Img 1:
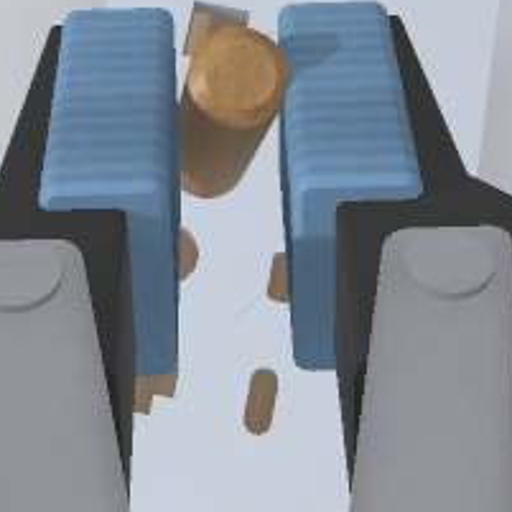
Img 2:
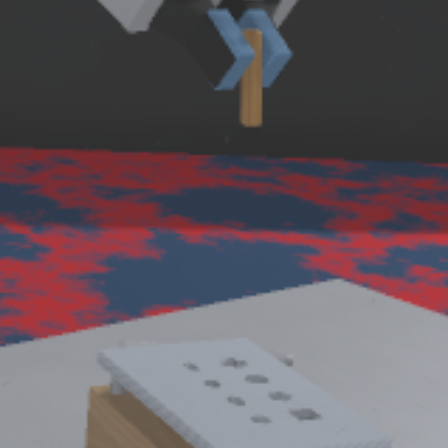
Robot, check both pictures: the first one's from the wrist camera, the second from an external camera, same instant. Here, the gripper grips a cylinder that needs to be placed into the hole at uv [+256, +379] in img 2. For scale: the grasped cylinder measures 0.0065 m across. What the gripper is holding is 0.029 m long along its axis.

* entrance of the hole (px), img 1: (168, 253)
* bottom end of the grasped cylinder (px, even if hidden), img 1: (205, 159)
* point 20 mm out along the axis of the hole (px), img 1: (161, 222)
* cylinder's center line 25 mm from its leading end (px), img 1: (235, 86)
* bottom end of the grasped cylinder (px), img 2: (251, 125)
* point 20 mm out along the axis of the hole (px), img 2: (262, 318)
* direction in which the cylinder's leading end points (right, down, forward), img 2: [0.00, 0.96, 0.29]
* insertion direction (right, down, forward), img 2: [-0.10, 0.96, 0.26]
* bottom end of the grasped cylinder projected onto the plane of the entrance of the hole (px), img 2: (226, 375)
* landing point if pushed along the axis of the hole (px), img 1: (219, 306)

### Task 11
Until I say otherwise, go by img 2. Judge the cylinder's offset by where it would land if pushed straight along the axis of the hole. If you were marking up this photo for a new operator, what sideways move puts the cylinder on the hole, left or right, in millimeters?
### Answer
Right, 9.3 mm

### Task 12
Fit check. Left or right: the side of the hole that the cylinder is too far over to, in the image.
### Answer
Left

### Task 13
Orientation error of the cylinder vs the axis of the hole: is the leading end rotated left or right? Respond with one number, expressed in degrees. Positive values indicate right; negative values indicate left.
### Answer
6

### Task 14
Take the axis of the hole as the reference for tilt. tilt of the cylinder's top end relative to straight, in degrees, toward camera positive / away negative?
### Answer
+2°

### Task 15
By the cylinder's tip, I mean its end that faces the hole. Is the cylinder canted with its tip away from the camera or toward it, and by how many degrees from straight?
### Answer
Tip away from the camera, 2°

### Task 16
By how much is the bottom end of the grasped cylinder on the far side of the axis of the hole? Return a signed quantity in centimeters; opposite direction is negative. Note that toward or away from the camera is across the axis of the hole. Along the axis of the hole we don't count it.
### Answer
0.06

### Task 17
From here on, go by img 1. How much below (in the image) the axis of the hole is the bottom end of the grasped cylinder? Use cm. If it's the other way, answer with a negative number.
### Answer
0.66

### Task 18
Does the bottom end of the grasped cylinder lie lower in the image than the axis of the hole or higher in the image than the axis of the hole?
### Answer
lower
